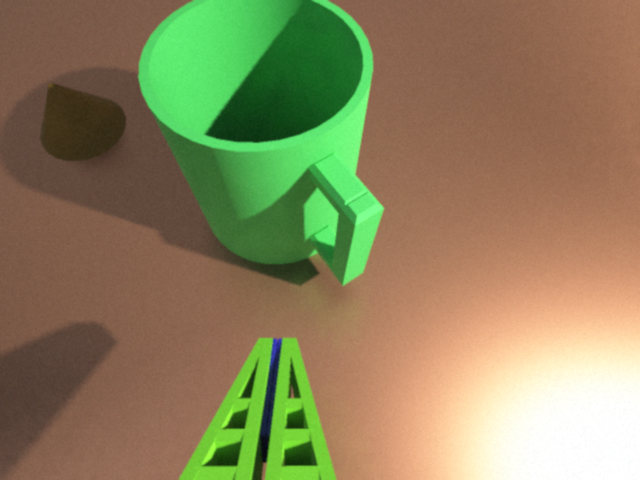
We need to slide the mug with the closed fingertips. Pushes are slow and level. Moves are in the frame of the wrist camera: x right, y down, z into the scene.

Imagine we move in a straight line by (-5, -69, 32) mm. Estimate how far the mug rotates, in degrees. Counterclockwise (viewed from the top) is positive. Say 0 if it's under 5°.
0
